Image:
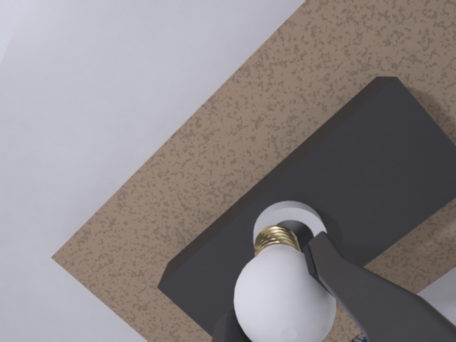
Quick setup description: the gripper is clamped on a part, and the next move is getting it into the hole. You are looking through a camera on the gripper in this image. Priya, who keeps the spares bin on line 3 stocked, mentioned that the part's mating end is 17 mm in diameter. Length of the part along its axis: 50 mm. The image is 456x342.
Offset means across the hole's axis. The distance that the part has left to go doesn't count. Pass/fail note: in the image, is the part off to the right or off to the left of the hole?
Off to the left
